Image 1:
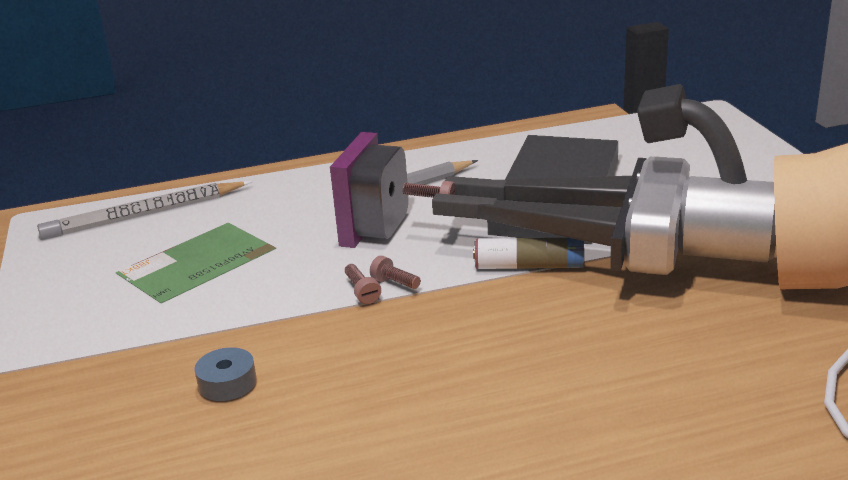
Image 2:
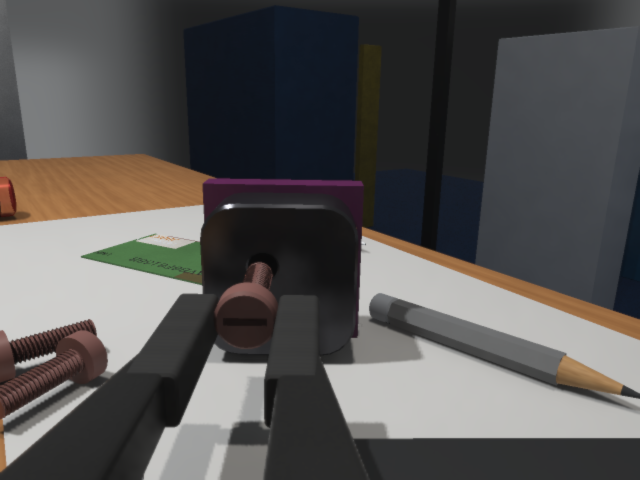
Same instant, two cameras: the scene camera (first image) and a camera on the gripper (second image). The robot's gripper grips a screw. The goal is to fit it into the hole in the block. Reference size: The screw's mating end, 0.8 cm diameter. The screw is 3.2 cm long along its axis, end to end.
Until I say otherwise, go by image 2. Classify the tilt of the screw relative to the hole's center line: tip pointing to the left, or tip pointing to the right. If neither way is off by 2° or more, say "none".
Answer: none
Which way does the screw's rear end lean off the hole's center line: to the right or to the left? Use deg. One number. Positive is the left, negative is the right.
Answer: 0
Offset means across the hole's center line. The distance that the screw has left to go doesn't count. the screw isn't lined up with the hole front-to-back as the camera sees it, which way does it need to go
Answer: back, away from the camera
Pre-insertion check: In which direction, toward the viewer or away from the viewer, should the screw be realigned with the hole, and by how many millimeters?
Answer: Away from the viewer, 1 mm
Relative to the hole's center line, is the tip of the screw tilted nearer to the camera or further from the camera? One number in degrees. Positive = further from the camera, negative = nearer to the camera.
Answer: -1
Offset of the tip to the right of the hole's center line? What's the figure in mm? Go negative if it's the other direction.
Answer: 0
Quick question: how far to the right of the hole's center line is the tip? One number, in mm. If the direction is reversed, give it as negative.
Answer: 0
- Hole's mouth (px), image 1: (391, 188)
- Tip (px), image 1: (404, 188)
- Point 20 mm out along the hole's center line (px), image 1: (421, 191)
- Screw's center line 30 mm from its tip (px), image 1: (450, 193)
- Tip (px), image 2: (259, 274)
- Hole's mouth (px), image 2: (262, 267)
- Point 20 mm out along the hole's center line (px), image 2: (255, 291)
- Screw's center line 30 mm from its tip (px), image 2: (246, 319)
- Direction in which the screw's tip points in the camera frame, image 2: [-0.01, -0.29, 0.96]
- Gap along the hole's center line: 9 mm
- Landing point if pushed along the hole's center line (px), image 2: (262, 265)
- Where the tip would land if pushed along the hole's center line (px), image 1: (391, 187)
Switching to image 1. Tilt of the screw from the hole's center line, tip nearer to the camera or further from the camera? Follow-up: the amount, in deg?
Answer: Nearer, 1°
